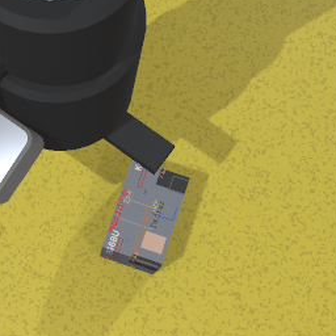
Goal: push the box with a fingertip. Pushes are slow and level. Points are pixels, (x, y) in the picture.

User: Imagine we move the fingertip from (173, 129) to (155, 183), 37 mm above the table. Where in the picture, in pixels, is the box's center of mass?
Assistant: (142, 218)

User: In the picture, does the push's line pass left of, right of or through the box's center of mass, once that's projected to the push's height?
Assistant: Through it

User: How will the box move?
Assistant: It slides along with almost no turn.
